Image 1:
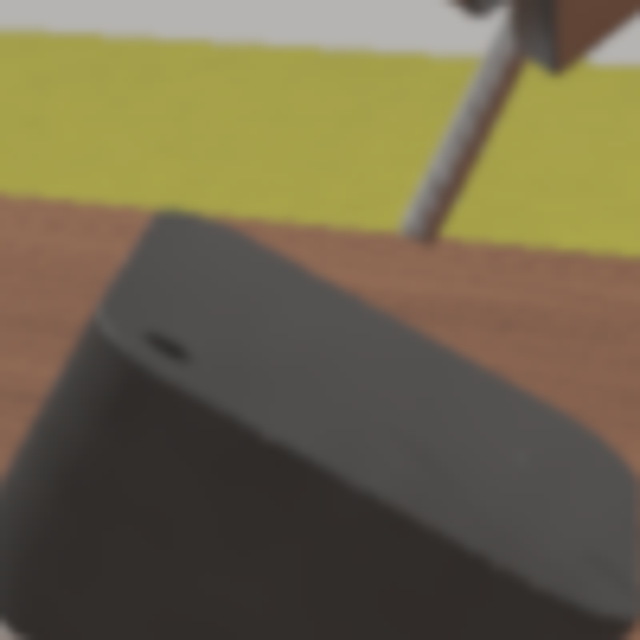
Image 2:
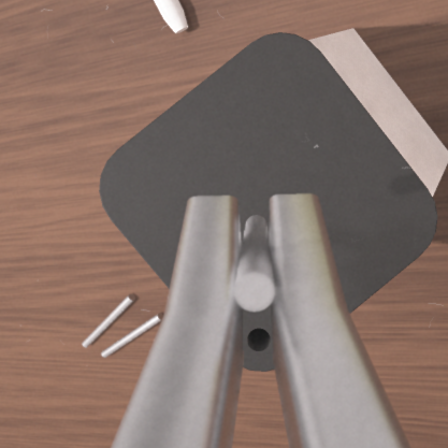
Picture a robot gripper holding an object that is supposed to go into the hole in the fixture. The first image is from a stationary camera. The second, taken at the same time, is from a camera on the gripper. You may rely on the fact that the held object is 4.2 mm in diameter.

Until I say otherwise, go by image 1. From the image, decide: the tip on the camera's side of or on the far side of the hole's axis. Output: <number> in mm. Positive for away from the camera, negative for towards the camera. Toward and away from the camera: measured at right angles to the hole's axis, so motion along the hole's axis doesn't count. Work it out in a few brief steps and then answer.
Image 1: tip at [417, 235], hole at [169, 348]
Image 2: tip at [256, 225], hole at [258, 339]
Let g be the gap along the axis, d the offset away from image 1's camera, and s the offset to the right in image 1
s ≈ 15.6 mm
In image 1 it looks 22.0 mm out along the axis: 0.96 g + 0.29 d - 0.01 s = 22.0
In image 2 it looks -22.1 mm out along the axis: 0.23 g - 0.79 d - 0.57 s = -22.1
Solving: g = 16.6 mm, d = 21.5 mm
Final answer: 21.5
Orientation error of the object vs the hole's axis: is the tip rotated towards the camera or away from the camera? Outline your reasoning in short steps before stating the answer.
If it were straight, the object would be seen about 77° from end-on
It's seen about 73° from end-on
Its rear end leans 77 - 73 = 4° towards the camera, so its tip points away from the camera
Final answer: Away
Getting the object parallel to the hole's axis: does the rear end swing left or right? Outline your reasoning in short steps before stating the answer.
Tip at [417, 235]
20 mm back along its center line: [504, 62]
If it were straight, that would be at [516, 64]
The difference has a component of 11.6 px left
At about 10.17 px/mm, that's 11.6 / 10.17 = 1.1 mm
Its rear end leans asin(1.1 / 20) = 3° that way, so its tip points right
Final answer: Right
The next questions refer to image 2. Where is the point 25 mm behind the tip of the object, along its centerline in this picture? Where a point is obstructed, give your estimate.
[255, 246]
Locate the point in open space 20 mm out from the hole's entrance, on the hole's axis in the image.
[259, 364]
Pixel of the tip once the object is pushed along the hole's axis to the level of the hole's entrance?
[256, 222]
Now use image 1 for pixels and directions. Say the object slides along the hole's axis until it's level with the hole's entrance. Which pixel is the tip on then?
[338, 373]
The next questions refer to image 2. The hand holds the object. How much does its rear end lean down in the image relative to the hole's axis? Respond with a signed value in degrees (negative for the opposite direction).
5
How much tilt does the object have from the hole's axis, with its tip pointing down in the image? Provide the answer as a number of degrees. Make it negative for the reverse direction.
-5
